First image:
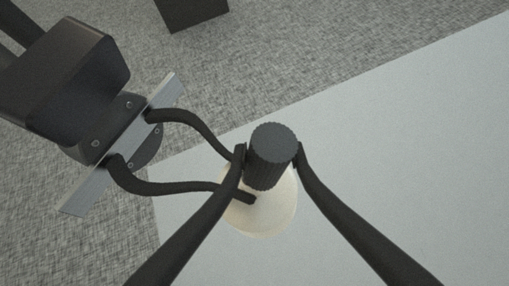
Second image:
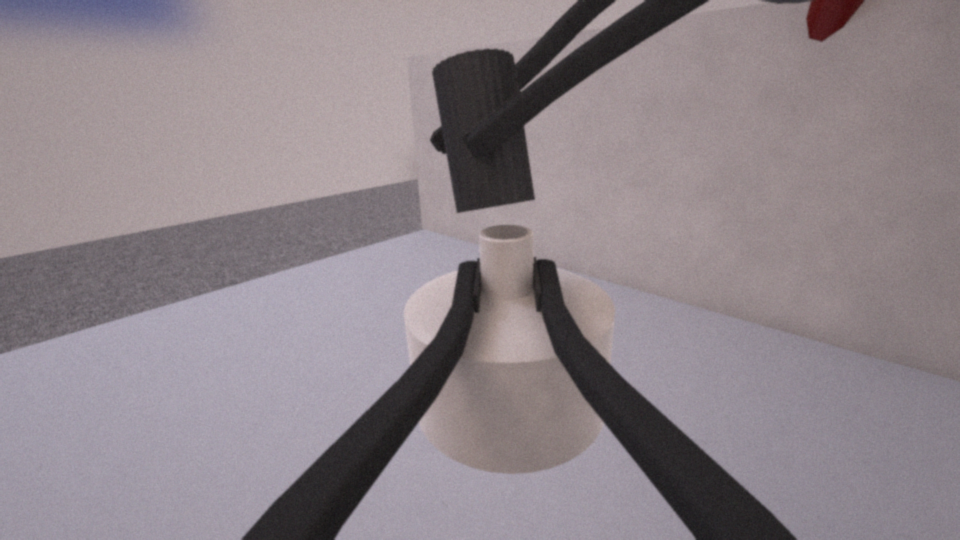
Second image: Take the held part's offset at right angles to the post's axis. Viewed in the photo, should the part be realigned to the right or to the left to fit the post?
Right
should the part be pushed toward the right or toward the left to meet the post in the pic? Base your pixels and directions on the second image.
toward the right
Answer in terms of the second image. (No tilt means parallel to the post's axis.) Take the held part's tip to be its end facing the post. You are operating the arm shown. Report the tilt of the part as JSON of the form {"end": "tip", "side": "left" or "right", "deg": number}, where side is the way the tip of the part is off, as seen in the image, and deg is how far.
{"end": "tip", "side": "right", "deg": 8}
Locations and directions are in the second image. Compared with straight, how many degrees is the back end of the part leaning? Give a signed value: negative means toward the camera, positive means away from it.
+14°
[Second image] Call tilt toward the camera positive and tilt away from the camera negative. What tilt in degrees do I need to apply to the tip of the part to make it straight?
-14°
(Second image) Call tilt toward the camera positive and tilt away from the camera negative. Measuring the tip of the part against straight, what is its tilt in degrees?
+14°
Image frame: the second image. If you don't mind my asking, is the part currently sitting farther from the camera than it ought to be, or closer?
farther
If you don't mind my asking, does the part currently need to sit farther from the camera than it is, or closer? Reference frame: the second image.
closer
